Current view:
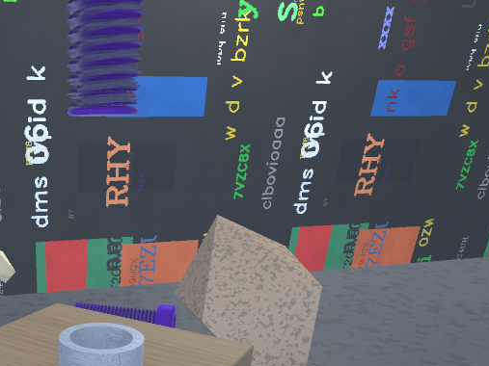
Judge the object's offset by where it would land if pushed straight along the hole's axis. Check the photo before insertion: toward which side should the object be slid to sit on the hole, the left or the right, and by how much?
The right, 0.9 mm

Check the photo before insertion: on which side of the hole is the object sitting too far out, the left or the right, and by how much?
The left, 0.9 mm

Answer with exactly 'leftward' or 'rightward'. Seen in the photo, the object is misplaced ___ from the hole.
leftward
